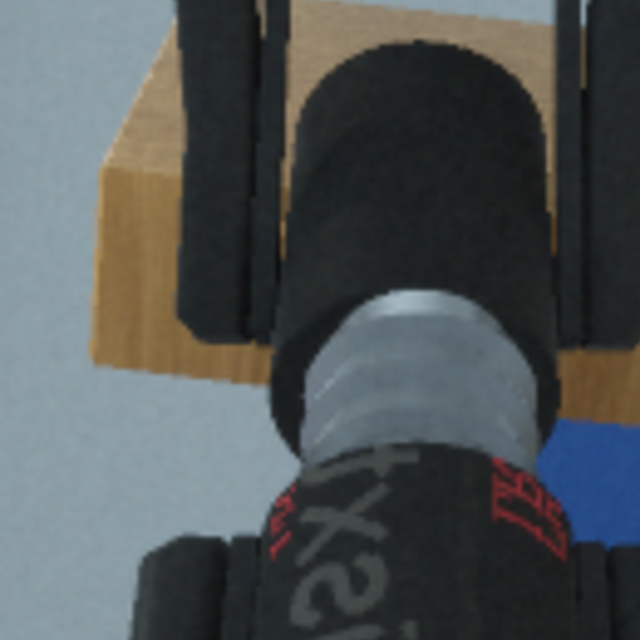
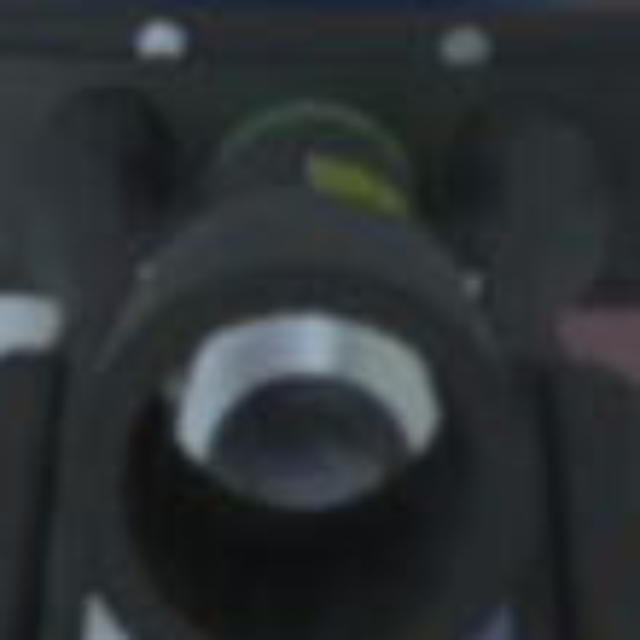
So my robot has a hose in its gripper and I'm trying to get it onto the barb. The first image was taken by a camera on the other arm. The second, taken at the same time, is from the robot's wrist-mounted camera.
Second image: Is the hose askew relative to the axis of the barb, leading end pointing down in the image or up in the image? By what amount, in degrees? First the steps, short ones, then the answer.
Leading end at (303, 368)
30 mm back along its center line: (301, 472)
If it were straight, that would be at (301, 498)
The difference has a component of 26.4 px up in the image
At about 18.96 px/mm, that's 26.4 / 18.96 = 1.4 mm
Its rear end leans asin(1.4 / 30) = 3° that way, so its leading end points down in the image
Final answer: 3° down
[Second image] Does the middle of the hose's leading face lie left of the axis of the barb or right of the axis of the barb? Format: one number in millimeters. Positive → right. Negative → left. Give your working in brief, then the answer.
Leading end at (303, 368), barb at (309, 472)
Gap along the axis ≈ 2.6 mm
Pushed straight on, it lands at (303, 359)
Its miss has a component of 4.8 px left
Scale that way ≈ 15.98 px/mm
Offset = 4.8 / 15.98 = 0.3 mm
Final answer: -0.3
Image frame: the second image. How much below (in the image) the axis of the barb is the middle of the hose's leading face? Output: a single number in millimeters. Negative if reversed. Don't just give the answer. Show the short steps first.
Leading end at (303, 368), barb at (309, 472)
Gap along the axis ≈ 2.6 mm
Pushed straight on, it lands at (303, 359)
Its miss has a component of 113.1 px up in the image
Scale that way ≈ 15.3 px/mm
Offset = 113.1 / 15.3 = 7.4 mm
Final answer: -7.4
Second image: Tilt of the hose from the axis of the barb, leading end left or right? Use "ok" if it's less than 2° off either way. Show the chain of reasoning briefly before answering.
Leading end at (303, 368)
30 mm back along its center line: (301, 472)
If it were straight, that would be at (301, 498)
The difference has a component of 0.1 px right
At about 19.99 px/mm, that's 0.1 / 19.99 = 0.0 mm
Its rear end leans asin(0.0 / 30) = 0° that way
Final answer: ok
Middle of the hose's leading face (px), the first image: (414, 402)
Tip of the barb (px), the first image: (421, 356)
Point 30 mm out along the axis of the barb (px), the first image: (426, 116)
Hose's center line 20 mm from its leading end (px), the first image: (417, 246)
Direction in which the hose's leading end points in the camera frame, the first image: [0.00, 0.50, -0.87]
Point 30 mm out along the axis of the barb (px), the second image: (308, 620)
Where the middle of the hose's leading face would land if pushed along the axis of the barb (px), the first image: (413, 425)
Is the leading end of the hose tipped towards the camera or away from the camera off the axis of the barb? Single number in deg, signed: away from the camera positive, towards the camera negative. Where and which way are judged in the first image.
-3
